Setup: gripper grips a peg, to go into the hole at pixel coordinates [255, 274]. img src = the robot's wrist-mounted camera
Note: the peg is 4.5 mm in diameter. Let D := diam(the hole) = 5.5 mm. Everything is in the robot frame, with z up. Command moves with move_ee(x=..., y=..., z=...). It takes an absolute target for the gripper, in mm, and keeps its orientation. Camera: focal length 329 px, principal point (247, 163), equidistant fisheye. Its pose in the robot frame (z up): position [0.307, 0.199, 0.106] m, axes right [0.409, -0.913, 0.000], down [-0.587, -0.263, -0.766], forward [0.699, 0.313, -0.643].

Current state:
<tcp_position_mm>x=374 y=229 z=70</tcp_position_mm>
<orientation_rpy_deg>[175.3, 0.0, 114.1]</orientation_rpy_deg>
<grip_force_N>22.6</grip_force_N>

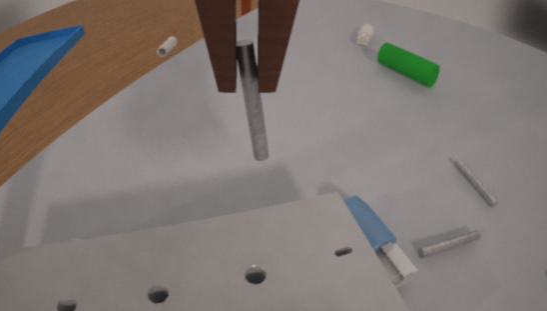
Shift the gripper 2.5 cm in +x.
move_ee(x=399, y=229, z=70)
